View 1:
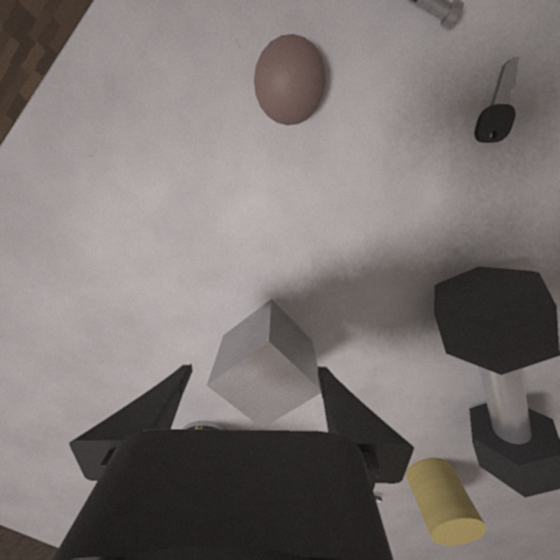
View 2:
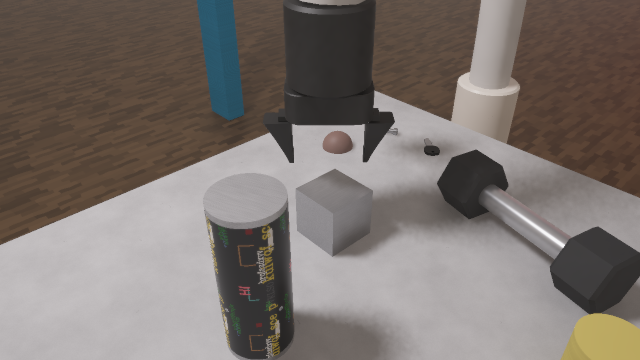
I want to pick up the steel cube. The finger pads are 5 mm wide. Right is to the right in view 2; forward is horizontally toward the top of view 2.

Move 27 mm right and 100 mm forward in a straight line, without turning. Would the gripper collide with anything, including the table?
No
